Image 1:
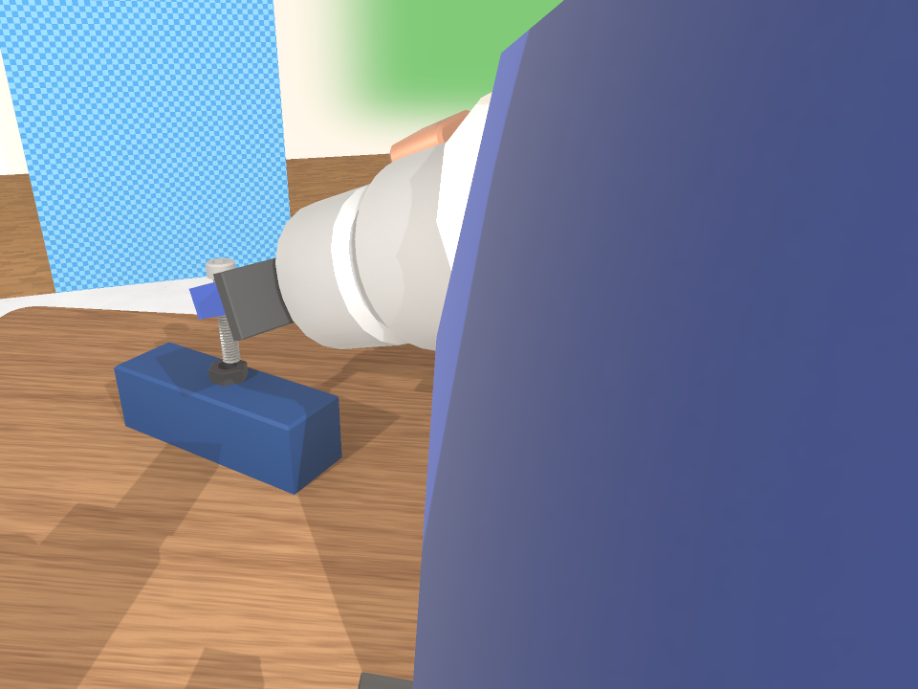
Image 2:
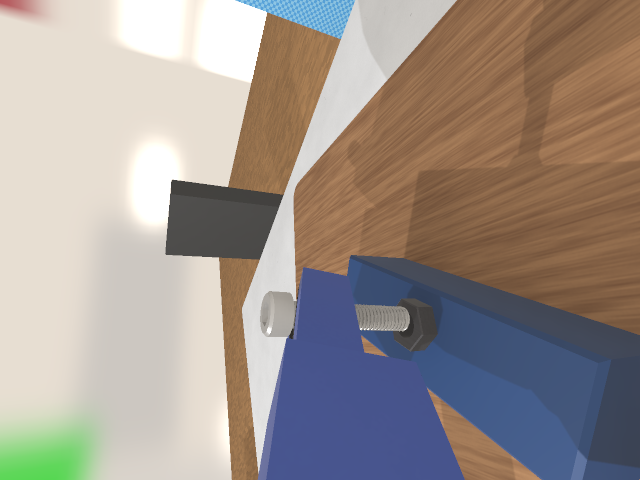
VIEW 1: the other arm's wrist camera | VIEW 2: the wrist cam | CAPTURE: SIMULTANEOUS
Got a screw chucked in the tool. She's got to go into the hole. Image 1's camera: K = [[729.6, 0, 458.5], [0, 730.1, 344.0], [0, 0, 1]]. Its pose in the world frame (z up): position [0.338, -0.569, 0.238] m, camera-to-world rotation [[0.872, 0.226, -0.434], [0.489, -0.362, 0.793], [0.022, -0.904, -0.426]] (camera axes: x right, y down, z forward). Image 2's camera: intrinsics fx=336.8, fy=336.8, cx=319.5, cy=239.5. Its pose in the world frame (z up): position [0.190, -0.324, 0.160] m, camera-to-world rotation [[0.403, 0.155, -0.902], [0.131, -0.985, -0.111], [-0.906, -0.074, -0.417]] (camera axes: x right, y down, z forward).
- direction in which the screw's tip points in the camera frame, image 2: [0.91, 0.12, 0.39]
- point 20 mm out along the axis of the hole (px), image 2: (353, 326)

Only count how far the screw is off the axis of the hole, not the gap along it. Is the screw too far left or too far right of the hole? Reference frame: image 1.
right

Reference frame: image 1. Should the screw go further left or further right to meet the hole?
left
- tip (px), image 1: (231, 360)

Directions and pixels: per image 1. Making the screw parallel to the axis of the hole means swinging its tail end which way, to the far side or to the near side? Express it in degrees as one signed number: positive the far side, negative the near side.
-3

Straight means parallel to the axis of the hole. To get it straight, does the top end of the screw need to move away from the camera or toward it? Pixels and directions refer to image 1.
Toward
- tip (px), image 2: (402, 318)
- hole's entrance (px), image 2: (404, 324)
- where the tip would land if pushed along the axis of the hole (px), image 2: (407, 318)
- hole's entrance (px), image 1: (227, 365)

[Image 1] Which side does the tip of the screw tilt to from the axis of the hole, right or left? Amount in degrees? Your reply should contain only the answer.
0°

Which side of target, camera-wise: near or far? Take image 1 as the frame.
Far.
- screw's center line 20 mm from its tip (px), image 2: (349, 316)
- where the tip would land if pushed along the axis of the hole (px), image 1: (232, 363)
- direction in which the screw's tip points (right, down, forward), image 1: [-0.01, 0.93, 0.37]
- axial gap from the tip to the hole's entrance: 1.8 mm

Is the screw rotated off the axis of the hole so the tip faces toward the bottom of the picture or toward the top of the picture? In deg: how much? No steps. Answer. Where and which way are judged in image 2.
3° down
